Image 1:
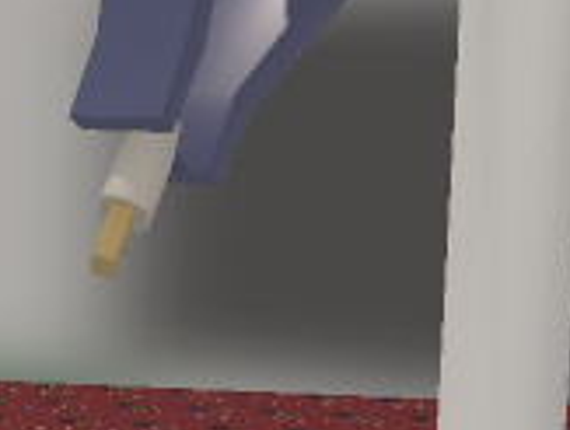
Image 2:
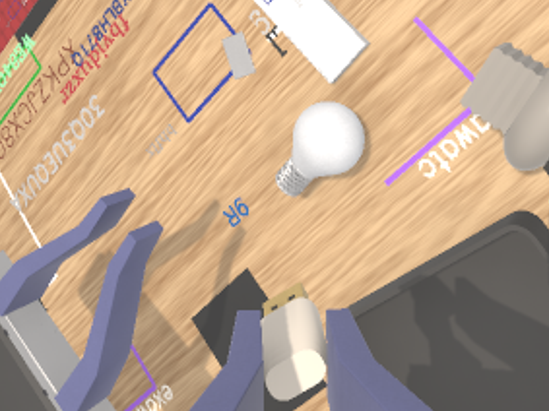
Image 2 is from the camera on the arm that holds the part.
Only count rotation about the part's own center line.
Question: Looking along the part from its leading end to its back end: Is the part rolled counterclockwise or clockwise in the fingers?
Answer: Clockwise

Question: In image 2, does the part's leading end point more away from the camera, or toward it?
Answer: Away
